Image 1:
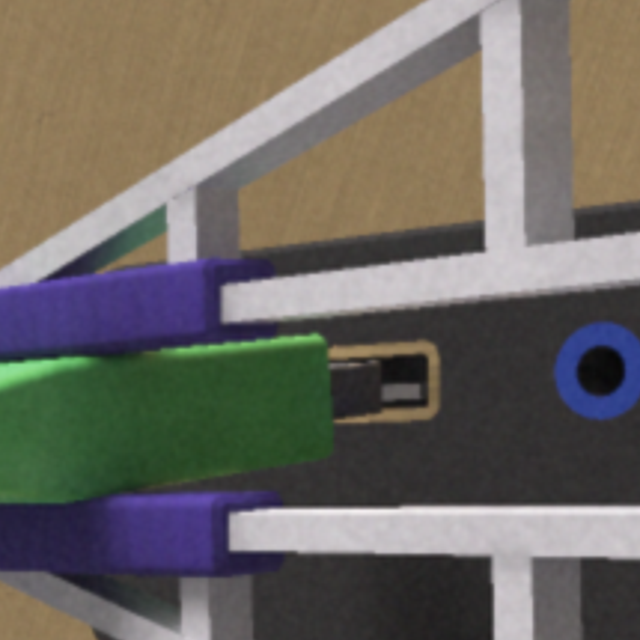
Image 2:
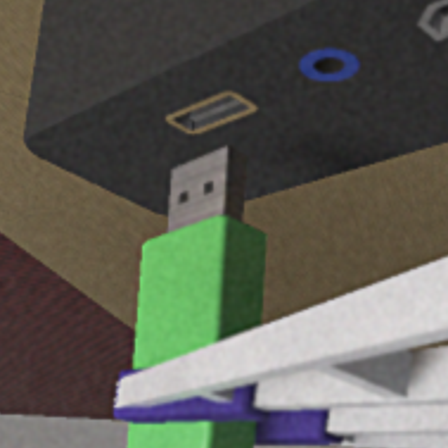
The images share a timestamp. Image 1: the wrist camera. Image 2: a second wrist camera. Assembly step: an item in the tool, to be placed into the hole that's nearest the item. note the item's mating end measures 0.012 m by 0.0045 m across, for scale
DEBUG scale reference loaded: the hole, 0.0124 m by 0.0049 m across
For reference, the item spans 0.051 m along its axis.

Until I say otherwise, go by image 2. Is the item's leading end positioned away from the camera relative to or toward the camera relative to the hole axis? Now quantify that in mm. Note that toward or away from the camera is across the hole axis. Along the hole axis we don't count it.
Toward, 0.2 mm
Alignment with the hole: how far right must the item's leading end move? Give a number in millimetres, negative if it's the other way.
-0.8
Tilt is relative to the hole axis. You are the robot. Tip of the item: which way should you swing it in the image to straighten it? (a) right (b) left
a
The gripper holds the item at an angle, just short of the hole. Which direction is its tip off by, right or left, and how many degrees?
Left, 3.5 degrees
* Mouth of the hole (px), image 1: (368, 383)
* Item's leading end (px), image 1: (322, 391)
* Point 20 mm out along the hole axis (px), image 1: (228, 391)
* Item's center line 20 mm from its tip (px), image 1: (184, 409)
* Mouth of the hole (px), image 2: (210, 113)
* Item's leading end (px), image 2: (208, 161)
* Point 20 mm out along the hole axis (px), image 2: (193, 238)
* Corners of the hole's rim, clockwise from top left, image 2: (171, 119), (229, 94), (251, 108), (192, 131)
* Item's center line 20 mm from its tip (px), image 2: (200, 288)
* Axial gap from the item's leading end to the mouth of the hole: 7.8 mm
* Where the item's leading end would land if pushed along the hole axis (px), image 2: (215, 113)
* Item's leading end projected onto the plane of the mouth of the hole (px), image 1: (374, 388)
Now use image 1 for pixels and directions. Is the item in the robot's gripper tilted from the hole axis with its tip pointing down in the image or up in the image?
Up
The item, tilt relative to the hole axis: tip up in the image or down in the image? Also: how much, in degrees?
Up, 2.2°
